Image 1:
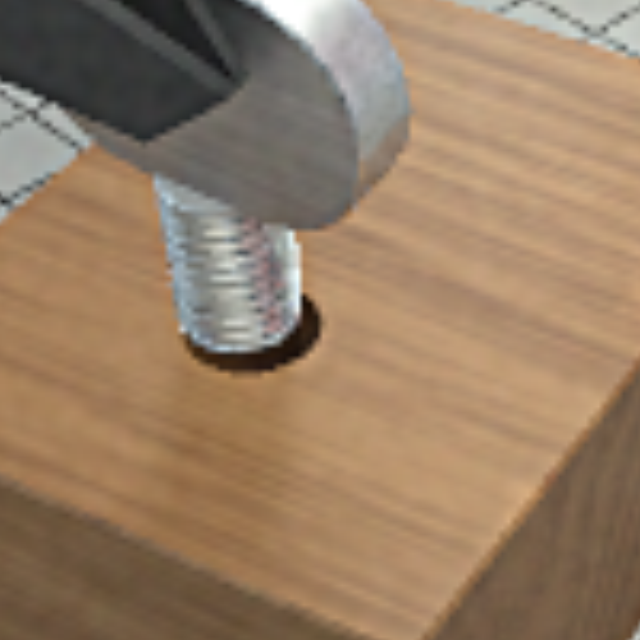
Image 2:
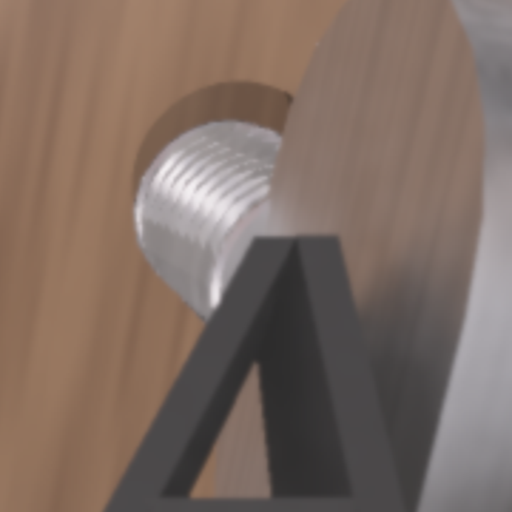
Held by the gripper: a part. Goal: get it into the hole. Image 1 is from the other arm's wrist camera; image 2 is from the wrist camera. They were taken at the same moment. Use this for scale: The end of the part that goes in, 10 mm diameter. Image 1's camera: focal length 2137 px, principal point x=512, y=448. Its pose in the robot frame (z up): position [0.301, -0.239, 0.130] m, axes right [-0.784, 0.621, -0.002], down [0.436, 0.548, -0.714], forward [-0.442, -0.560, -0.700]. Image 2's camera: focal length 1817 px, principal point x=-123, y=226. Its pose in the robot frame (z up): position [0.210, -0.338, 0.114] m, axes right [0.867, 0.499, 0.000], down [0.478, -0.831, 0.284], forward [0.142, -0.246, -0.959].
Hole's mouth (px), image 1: x=252, y=326
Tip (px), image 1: x=240, y=311
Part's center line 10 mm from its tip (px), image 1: x=226, y=219
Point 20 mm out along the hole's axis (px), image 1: x=227, y=116
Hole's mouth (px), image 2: x=233, y=181
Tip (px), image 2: x=221, y=207
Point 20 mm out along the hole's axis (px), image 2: x=320, y=301
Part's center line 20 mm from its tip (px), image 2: x=352, y=318
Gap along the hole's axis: 0.6 mm
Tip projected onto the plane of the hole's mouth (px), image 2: x=219, y=203
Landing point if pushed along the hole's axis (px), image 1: x=241, y=317
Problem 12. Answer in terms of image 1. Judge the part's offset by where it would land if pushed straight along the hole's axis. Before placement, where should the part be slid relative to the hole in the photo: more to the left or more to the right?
It should be slid more to the right.
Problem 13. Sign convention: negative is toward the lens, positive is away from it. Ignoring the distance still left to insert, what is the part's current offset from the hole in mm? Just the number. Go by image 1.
1.2
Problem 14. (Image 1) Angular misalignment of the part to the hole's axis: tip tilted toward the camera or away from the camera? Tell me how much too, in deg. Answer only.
6° away
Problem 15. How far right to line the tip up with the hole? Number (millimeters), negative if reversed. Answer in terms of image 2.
0.7
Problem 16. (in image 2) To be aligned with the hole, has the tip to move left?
No
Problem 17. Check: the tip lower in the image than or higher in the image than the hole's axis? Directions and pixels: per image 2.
Lower
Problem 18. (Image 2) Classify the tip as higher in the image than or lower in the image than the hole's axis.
Lower
